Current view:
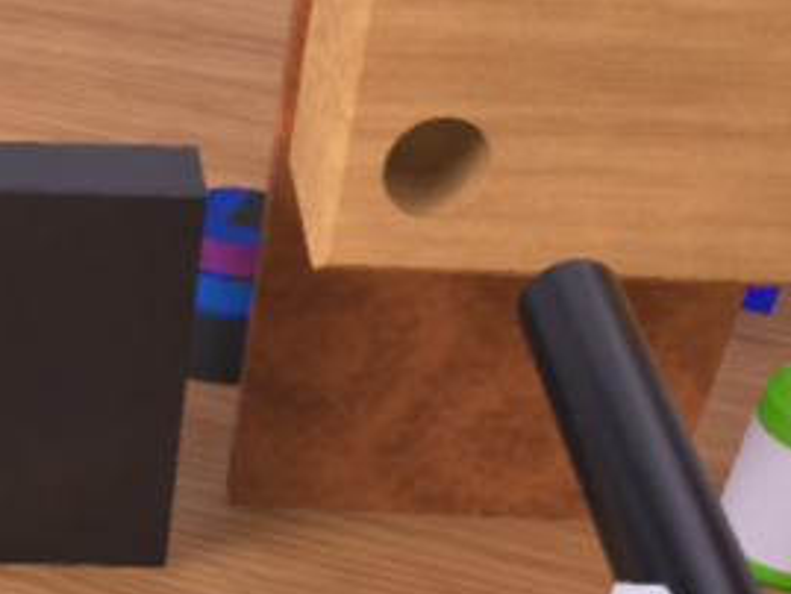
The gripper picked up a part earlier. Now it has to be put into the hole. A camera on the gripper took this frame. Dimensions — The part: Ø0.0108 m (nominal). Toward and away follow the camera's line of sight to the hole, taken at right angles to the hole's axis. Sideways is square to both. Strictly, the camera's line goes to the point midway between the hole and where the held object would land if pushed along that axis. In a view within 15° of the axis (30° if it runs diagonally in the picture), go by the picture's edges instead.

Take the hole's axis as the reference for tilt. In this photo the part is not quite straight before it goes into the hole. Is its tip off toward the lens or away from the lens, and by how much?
Toward the lens, 5°

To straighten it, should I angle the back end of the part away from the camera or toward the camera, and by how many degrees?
Toward the camera, 5 degrees
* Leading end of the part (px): [568, 302]
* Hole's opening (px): [437, 168]
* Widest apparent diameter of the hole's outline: 114 px
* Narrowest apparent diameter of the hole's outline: 95 px
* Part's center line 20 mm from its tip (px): [616, 418]
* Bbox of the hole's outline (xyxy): [382, 117, 492, 217]
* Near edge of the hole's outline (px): [417, 123]
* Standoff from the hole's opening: 42 mm
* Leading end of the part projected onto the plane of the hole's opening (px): [493, 140]
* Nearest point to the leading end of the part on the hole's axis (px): [500, 332]
